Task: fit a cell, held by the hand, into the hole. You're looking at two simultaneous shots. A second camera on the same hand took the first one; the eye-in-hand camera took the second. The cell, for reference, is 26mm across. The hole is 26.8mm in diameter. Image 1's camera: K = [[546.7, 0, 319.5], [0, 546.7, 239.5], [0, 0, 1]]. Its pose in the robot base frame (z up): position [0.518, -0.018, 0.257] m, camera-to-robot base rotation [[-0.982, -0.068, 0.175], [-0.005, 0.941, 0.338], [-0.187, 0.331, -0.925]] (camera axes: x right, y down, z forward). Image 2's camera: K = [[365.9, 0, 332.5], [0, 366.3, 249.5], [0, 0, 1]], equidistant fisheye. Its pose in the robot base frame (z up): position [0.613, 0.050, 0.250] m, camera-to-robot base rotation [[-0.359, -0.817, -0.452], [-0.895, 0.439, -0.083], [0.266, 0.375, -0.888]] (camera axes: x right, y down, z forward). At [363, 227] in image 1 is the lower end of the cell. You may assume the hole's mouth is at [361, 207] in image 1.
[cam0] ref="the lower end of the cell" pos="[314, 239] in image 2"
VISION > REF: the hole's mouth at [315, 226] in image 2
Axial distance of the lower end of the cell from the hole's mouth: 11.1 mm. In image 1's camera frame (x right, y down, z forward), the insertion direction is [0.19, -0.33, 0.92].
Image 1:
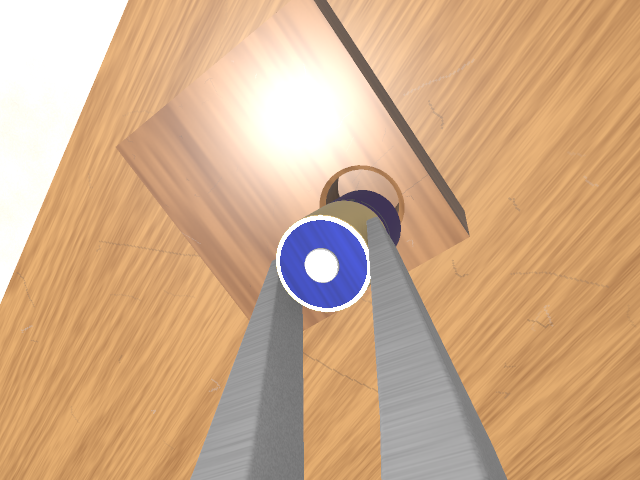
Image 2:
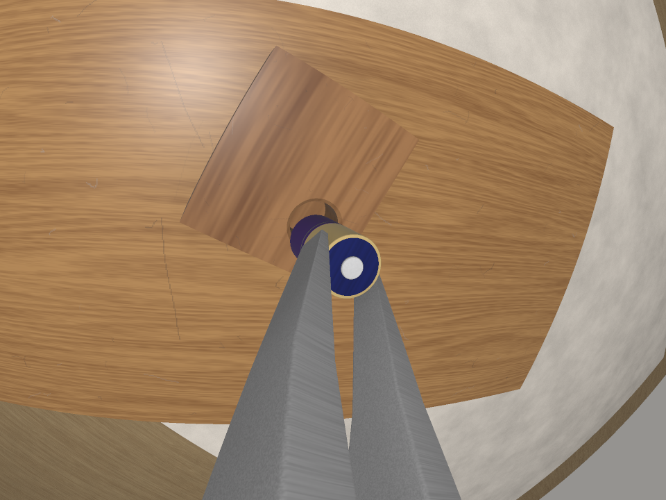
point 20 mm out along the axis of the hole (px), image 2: [324, 239]
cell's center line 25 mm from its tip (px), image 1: [345, 243]
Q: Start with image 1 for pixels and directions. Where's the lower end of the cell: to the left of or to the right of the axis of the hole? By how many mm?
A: 3.2 mm right
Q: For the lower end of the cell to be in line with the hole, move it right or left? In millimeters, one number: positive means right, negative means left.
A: -3.2
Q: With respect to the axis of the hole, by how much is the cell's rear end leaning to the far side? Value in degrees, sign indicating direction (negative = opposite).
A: -4
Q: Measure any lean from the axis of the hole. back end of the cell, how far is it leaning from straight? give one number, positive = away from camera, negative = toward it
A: -4°
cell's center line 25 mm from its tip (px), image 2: [330, 251]
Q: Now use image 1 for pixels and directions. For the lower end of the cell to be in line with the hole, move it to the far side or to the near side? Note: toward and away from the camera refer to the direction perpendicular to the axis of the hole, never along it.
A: near side
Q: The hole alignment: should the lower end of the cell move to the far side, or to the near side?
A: near side
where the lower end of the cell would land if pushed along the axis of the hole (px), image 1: [366, 217]
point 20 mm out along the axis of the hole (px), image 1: [354, 224]
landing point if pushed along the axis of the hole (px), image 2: [310, 232]
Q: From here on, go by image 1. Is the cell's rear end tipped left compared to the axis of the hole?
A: yes
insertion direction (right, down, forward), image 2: [-0.27, -0.38, 0.89]
